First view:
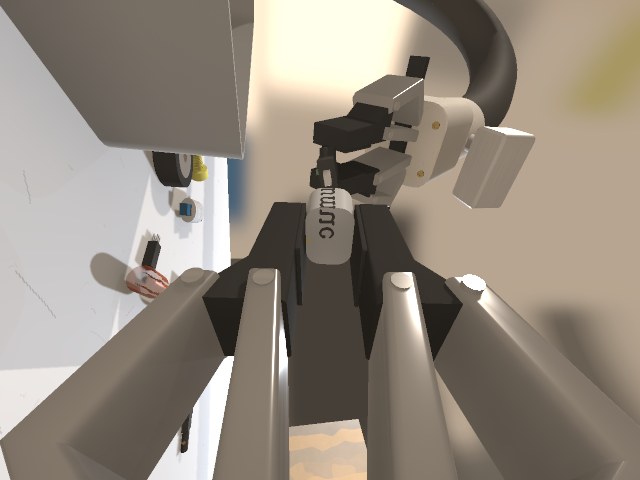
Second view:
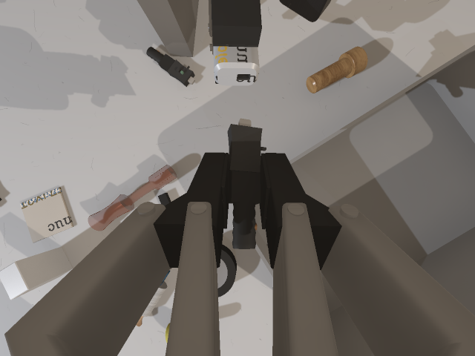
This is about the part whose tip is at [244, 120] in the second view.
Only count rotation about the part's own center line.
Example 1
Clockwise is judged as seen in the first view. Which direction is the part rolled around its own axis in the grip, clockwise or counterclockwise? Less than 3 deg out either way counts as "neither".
counterclockwise
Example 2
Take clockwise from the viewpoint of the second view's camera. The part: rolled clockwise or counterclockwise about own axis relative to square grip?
clockwise
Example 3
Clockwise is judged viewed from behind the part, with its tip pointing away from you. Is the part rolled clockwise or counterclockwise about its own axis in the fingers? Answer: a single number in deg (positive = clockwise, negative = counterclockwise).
15
